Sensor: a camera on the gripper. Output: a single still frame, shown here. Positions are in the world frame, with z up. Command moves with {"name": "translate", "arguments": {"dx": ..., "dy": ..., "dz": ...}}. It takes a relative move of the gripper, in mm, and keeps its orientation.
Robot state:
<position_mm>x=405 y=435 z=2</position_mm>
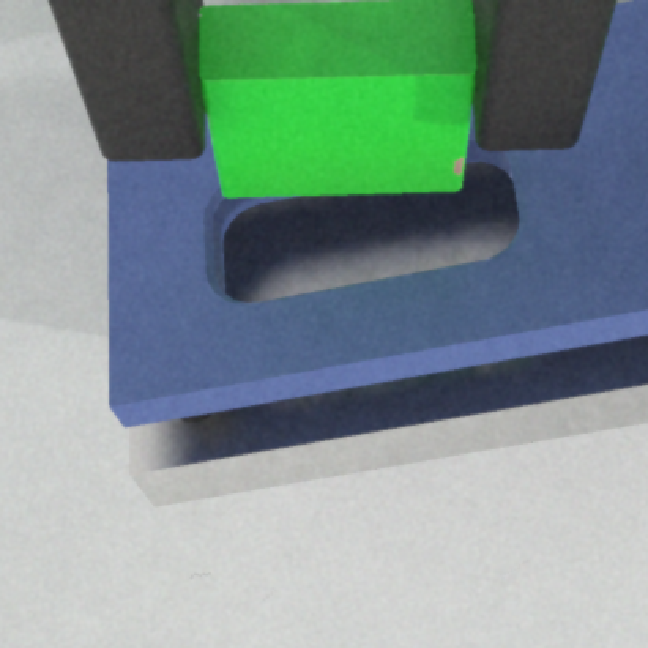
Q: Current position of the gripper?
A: x=405 y=435 z=2
